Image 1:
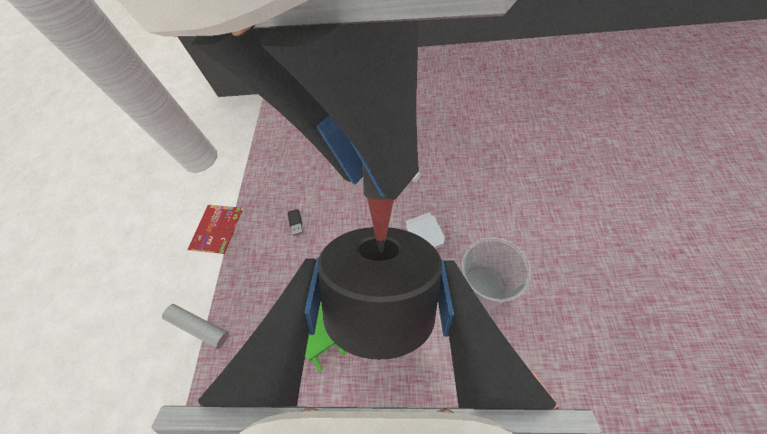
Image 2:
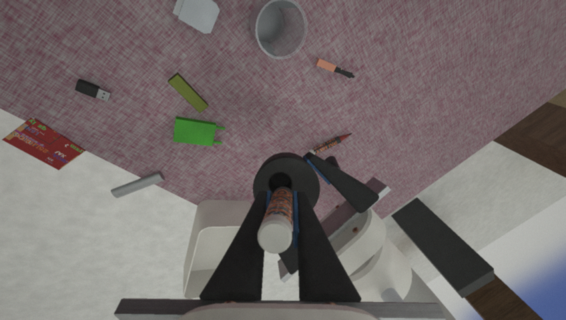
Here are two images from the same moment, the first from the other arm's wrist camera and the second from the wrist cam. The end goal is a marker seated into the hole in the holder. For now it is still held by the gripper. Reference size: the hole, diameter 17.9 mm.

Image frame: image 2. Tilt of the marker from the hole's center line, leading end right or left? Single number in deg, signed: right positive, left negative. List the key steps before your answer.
Leading end at (285, 187)
50 mm back along its center line: (280, 207)
If it were straight, that would be at (285, 209)
The difference has a component of 4.8 px left
At about 1.8 px/mm, that's 4.8 / 1.8 = 2.7 mm
Its tail end leans asin(2.7 / 50) = 3° that way, so its leading end points right
So: 3

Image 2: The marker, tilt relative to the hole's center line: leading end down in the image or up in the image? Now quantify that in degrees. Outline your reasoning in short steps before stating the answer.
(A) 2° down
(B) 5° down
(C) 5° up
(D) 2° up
Leading end at (285, 187)
50 mm back along its center line: (280, 207)
If it were straight, that would be at (285, 209)
The difference has a component of 2.7 px up in the image
At about 1.73 px/mm, that's 2.7 / 1.73 = 1.6 mm
Its tail end leans asin(1.6 / 50) = 2° that way, so its leading end points down in the image
So: A

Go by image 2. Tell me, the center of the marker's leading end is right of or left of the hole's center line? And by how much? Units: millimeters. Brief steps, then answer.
Leading end at (285, 187), hole at (280, 184)
Gap along the axis ≈ 0.5 mm
Pushed straight in, it lands at (285, 187)
Its miss has a component of 4.9 px right
Scale that way ≈ 1.3 px/mm
Offset = 4.9 / 1.3 = 3.8 mm
So: Right, 3.8 mm

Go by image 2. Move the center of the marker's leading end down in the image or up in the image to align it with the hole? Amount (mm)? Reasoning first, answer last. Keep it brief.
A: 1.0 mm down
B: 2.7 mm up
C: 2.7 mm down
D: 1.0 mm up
Leading end at (285, 187), hole at (280, 184)
Gap along the axis ≈ 0.5 mm
Pushed straight in, it lands at (285, 187)
Its miss has a component of 3.4 px down in the image
Scale that way ≈ 1.27 px/mm
Offset = 3.4 / 1.27 = 2.7 mm
So: B
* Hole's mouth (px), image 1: (378, 247)
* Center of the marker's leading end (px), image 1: (380, 252)
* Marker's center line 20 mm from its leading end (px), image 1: (380, 209)
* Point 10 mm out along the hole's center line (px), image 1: (379, 227)
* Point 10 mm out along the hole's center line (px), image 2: (279, 187)
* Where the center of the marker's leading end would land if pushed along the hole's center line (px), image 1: (380, 253)

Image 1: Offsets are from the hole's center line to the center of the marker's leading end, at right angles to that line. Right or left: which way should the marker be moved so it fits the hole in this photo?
left
